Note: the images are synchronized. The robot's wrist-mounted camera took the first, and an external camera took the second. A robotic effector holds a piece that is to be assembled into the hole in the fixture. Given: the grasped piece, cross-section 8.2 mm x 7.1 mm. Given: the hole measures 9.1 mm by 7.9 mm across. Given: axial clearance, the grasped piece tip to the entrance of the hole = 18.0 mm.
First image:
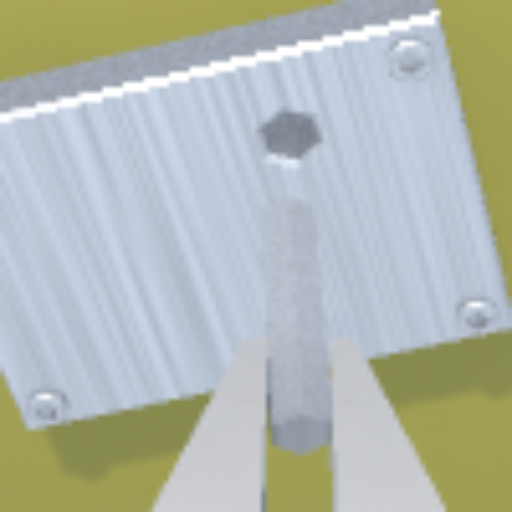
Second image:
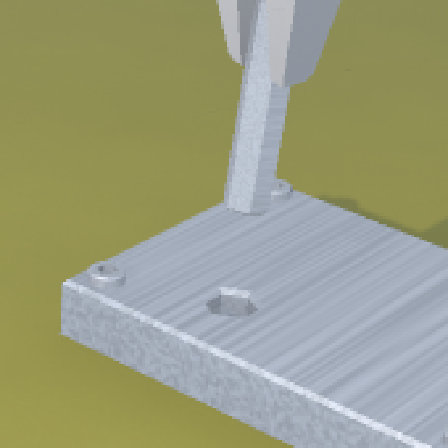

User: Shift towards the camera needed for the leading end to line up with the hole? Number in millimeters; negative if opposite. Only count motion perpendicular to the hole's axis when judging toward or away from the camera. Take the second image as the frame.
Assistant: 0.1
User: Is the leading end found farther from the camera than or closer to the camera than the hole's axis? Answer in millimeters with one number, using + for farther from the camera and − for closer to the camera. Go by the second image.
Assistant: 0.1
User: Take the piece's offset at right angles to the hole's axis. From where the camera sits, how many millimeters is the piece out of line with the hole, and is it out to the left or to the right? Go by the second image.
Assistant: 0.7 mm, to the right
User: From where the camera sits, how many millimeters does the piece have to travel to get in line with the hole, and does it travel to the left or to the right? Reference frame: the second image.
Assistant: 0.7 mm, to the left
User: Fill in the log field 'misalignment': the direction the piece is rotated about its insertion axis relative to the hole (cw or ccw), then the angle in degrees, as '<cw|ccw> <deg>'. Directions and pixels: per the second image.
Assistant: cw 15
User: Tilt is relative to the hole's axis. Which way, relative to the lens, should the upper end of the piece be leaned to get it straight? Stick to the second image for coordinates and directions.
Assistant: Toward the lens
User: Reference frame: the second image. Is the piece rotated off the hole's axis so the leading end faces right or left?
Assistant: left
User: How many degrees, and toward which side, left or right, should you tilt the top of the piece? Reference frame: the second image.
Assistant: 4 degrees, left
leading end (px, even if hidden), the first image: (289, 216)
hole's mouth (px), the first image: (290, 139)
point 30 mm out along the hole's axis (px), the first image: (293, 268)
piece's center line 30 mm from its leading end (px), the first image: (299, 392)
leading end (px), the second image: (245, 208)
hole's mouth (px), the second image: (232, 302)
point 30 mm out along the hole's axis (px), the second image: (247, 142)
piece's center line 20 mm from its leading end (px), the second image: (264, 93)
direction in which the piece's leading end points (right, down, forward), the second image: [-0.13, 0.91, 0.40]
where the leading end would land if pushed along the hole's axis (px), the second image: (236, 302)
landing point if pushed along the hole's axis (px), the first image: (287, 142)
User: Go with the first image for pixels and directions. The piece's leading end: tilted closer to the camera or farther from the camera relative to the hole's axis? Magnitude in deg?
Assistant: closer, 7°
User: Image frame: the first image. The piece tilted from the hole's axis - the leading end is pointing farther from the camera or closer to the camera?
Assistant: closer
